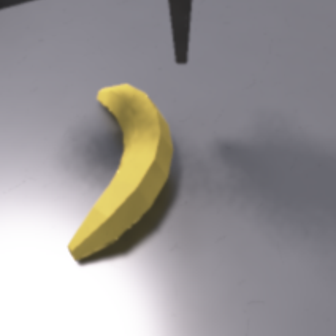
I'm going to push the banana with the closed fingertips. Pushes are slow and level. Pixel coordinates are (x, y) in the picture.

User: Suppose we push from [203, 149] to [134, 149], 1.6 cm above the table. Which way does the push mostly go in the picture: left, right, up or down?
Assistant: left

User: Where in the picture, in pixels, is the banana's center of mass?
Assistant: [134, 151]

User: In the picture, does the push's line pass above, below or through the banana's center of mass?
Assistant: Through it

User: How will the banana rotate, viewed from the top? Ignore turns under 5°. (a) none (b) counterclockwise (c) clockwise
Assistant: a
